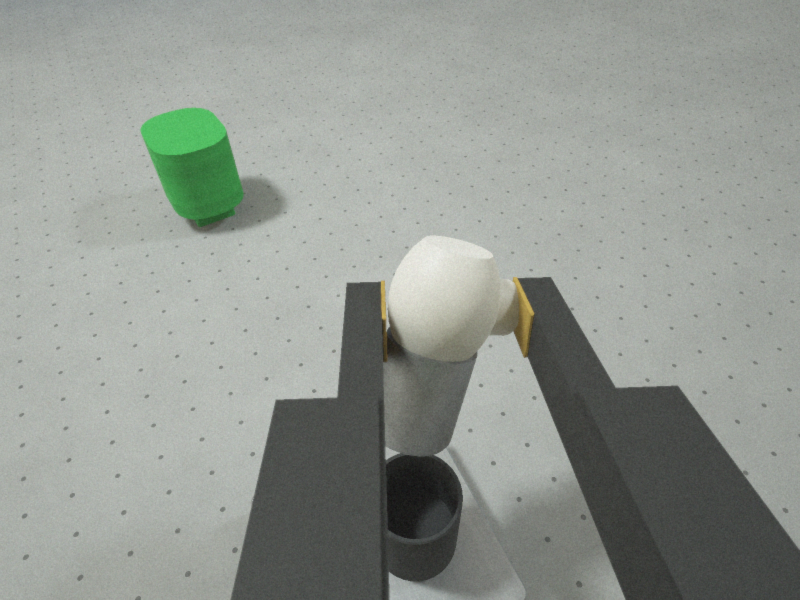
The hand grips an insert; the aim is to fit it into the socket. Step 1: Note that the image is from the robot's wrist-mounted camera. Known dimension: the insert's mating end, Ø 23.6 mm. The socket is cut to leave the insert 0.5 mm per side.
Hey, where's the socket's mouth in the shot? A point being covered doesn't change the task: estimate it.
(414, 494)

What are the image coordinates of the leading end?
(407, 429)

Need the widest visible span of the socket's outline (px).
87

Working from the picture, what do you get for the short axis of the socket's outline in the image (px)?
84

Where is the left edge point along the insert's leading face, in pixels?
(367, 421)

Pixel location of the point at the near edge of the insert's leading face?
(413, 455)

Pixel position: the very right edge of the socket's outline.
(458, 494)

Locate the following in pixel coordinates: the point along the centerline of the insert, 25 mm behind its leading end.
(430, 347)

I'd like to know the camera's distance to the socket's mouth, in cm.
15.9 cm

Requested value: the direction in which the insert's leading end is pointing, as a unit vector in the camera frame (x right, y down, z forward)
[-0.23, 0.92, 0.33]

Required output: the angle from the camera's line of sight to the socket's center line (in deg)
24

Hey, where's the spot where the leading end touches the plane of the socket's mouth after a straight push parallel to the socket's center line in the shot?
(408, 463)

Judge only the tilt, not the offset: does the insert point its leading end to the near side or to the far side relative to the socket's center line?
Near side

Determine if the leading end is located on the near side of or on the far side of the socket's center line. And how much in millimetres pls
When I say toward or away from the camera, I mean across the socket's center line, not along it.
9.5 mm to the far side

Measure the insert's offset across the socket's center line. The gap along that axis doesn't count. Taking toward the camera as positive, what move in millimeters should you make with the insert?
9.5 mm

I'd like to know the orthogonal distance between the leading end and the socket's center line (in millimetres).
9.6
